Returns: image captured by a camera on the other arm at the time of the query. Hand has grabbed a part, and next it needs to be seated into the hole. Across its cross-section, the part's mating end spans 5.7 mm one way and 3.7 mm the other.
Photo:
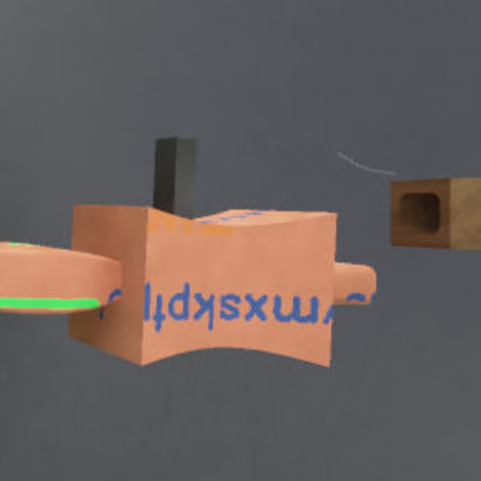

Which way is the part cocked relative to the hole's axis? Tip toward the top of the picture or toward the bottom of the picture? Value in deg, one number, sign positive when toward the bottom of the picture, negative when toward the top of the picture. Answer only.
1.3
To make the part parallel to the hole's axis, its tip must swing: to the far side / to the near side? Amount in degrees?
Near side, 11.0°
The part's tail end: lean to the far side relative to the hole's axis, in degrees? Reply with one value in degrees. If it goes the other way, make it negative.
-11.0
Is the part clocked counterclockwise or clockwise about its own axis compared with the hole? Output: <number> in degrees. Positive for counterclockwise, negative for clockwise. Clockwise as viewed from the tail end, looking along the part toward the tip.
-1.3
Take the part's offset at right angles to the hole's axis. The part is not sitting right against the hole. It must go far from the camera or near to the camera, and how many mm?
Near to the camera, by 0.7 mm.
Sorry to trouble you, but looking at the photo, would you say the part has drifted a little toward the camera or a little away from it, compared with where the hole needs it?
away
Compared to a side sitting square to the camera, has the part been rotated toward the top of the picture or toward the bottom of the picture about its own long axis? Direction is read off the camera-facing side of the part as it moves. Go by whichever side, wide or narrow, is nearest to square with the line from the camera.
Down
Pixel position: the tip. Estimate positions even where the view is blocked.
(353, 283)
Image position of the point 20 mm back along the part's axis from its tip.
(158, 278)
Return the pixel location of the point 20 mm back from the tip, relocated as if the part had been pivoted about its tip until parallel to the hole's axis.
(141, 282)
